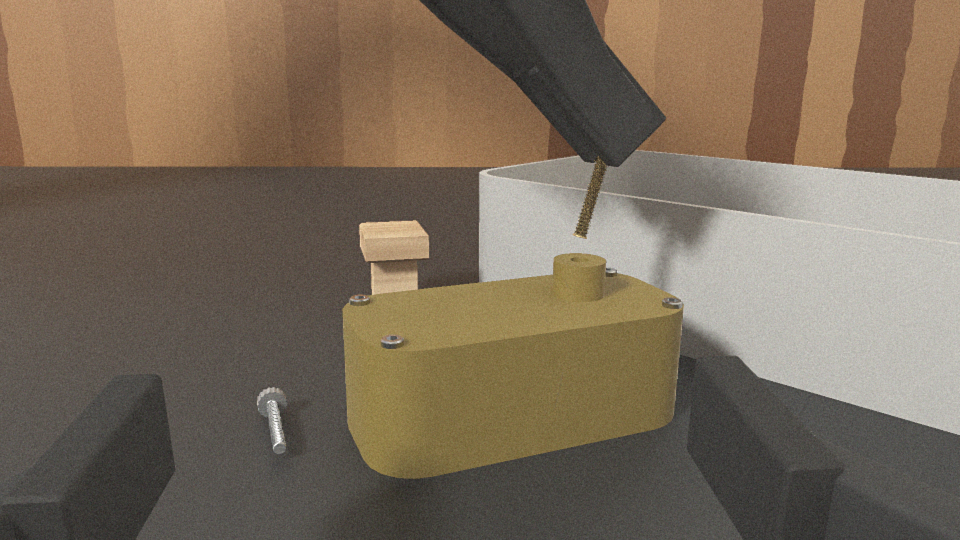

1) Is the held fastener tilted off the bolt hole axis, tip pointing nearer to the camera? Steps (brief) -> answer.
If it were straight, the held fastener would be seen about 77° from end-on
It's seen about 86° from end-on
Its tail end leans 86 - 77 = 9° further from the camera, so its tip points nearer to the camera
Answer: Yes
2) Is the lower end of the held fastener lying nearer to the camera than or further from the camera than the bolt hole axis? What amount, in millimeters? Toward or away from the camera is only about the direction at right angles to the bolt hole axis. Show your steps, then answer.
Tip at (579, 237), bolt hole at (579, 259)
Gap along the axis ≈ 5.3 mm
Pushed straight in, it lands at (578, 257)
Its miss has a component of 2.4 px further from the camera
Scale that way ≈ 1.01 px/mm
Offset = 2.4 / 1.01 = 2.4 mm
Answer: Further, 2.4 mm
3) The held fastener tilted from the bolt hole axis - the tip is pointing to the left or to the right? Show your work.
Tip at (579, 237)
10 mm back along its center line: (591, 198)
If it were straight, that would be at (581, 198)
The difference has a component of 9.6 px to the right
At about 4.03 px/mm, that's 9.6 / 4.03 = 2.4 mm
Its tail end leans asin(2.4 / 10) = 14° that way, so its tip points to the left
Answer: Left
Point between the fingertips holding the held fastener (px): (623, 141)
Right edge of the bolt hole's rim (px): (589, 260)
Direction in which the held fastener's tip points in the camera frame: [-0.27, 0.95, 0.14]
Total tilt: 17°
